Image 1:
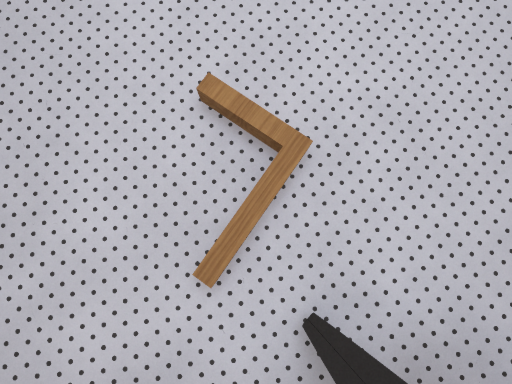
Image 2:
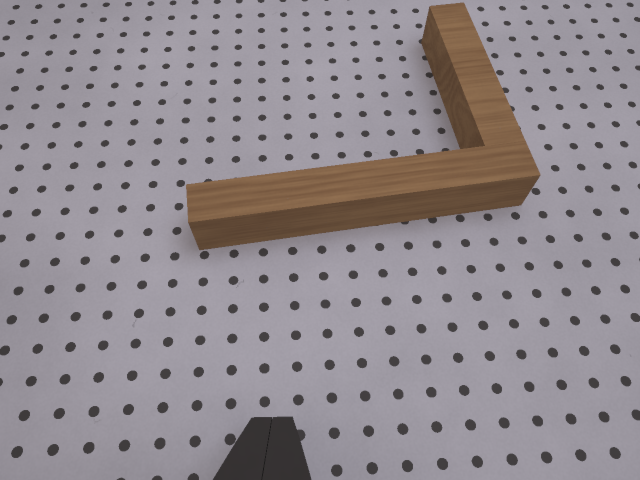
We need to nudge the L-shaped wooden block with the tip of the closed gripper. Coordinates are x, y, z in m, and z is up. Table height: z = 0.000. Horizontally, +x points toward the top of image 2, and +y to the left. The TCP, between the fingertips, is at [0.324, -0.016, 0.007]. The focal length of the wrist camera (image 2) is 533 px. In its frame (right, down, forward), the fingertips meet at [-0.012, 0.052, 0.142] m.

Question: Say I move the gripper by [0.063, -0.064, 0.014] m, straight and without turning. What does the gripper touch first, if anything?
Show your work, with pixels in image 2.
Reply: Path of the gripper's tip: [273, 436] to [491, 209]
Height above the table: 0.007 m to 0.021 m
Nothing is in the way.
Answer: Nothing

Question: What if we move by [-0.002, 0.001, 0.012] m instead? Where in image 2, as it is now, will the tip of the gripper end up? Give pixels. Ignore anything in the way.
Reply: [263, 438]
